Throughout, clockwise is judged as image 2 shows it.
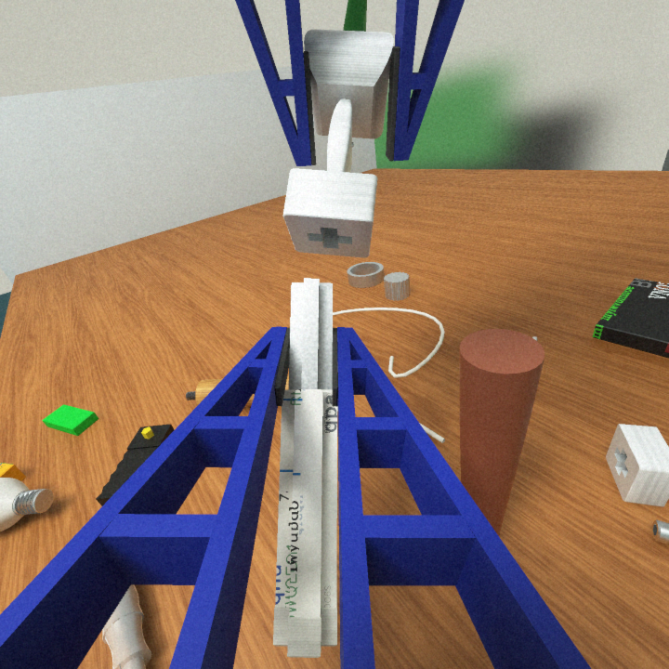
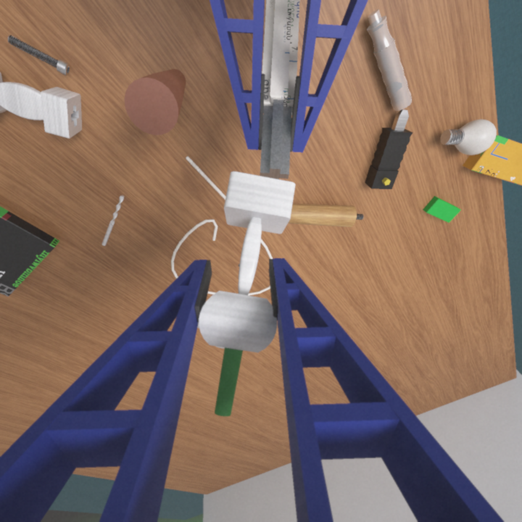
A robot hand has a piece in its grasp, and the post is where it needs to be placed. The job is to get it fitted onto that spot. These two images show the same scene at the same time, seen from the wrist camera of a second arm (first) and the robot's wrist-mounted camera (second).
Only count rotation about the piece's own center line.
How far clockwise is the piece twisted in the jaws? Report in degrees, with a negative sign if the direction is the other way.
3

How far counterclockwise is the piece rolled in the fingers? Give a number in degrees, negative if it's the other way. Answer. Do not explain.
-3
